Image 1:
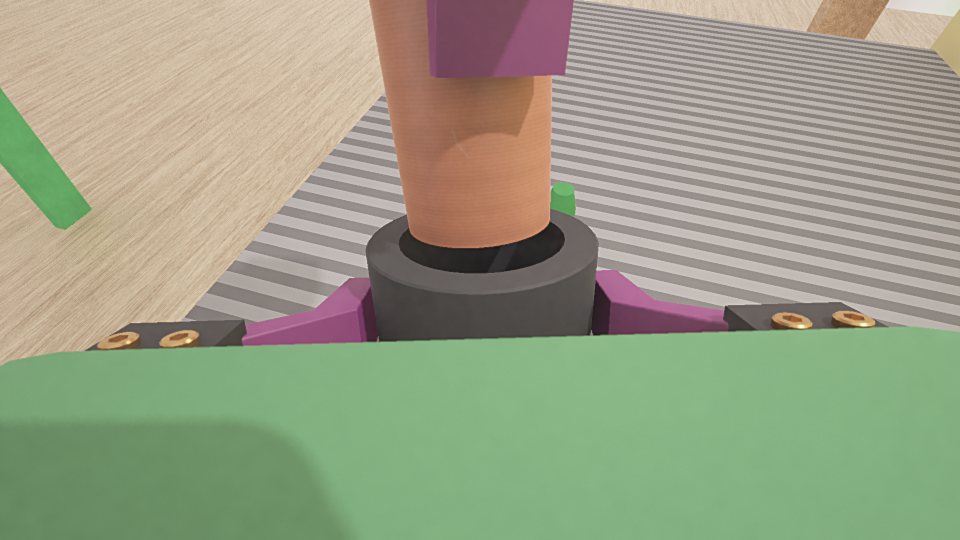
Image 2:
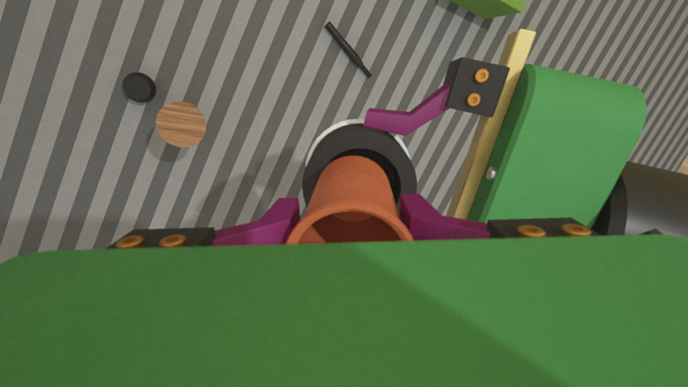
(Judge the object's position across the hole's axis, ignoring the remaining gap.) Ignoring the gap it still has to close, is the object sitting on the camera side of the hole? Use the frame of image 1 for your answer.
No
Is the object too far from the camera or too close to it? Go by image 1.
Too far from the camera, by 2.4 mm.
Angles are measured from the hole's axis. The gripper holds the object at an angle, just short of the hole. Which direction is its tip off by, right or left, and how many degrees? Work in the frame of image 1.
Right, 2.6 degrees
